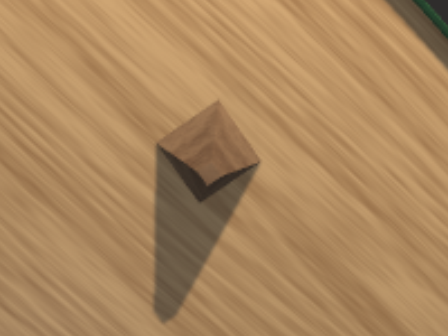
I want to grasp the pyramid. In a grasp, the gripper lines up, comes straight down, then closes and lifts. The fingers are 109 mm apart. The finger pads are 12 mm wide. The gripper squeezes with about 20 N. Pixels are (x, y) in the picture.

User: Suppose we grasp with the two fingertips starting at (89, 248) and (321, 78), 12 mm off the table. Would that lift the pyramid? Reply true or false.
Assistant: true
